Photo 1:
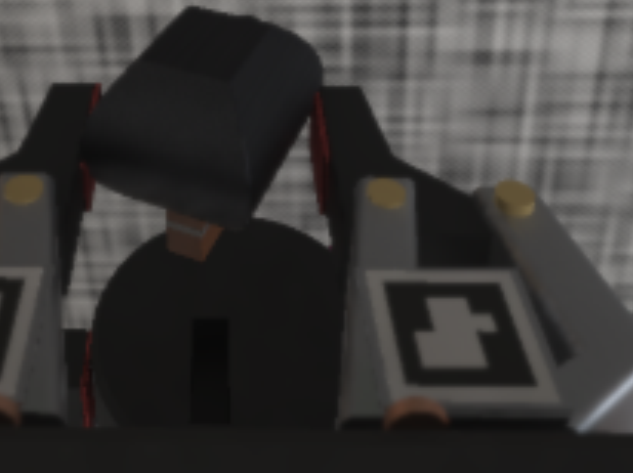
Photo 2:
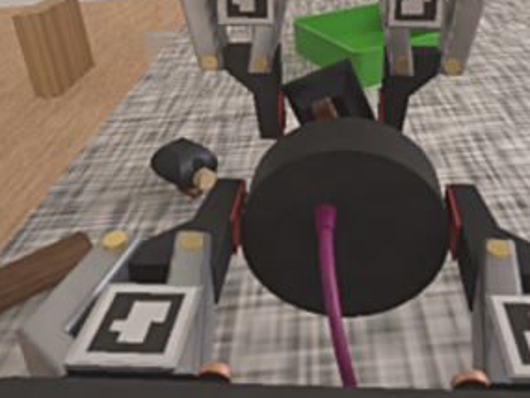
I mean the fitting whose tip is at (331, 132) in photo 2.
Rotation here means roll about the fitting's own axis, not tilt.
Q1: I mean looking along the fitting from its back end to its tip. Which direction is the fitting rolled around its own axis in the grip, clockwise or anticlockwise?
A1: Clockwise

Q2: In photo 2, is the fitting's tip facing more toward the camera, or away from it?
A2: Toward

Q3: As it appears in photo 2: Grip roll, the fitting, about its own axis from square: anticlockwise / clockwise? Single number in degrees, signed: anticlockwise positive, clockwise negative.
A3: 24

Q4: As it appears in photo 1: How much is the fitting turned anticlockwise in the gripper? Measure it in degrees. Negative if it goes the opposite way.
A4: -24

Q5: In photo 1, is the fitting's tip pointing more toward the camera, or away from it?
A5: Away
